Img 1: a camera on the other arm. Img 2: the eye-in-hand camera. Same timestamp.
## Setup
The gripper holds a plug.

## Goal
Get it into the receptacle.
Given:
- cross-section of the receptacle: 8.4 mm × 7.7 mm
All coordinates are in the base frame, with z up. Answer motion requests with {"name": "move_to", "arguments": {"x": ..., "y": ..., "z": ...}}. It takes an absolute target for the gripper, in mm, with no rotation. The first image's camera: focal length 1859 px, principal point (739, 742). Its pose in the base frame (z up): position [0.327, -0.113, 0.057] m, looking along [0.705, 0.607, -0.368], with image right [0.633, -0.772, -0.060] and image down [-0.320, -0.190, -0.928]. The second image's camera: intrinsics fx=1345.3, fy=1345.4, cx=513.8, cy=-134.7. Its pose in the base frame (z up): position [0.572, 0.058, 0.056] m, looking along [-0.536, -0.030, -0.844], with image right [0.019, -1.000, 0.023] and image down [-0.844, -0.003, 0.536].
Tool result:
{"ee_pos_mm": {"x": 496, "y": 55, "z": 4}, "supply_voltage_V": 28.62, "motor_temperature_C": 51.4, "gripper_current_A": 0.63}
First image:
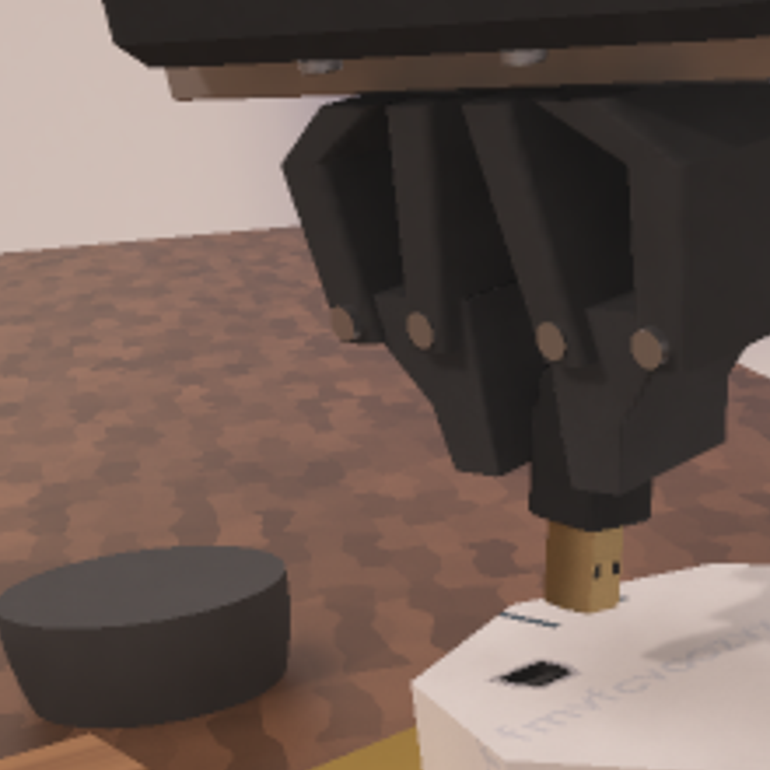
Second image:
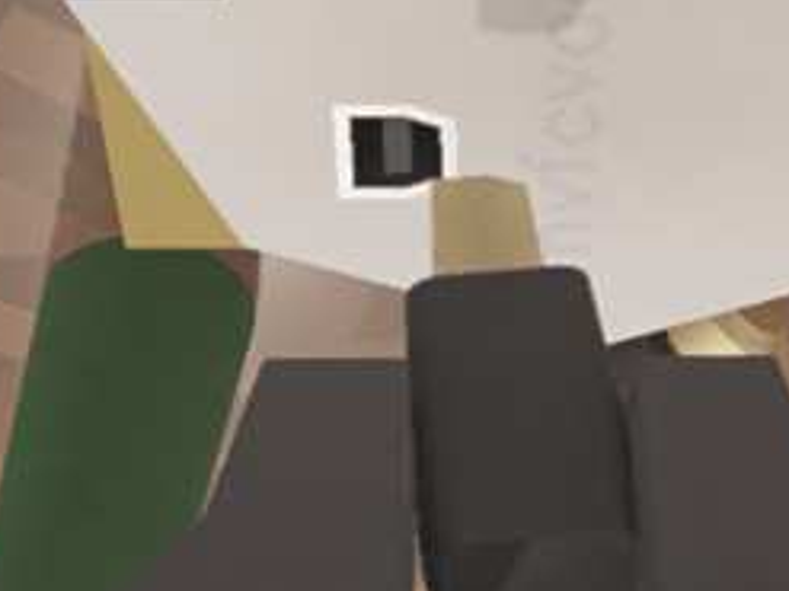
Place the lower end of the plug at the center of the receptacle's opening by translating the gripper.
{"name": "move_to", "arguments": {"x": 493, "y": 62, "z": -6}}
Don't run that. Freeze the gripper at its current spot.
{"name": "move_to", "arguments": {"x": 496, "y": 55, "z": 4}}
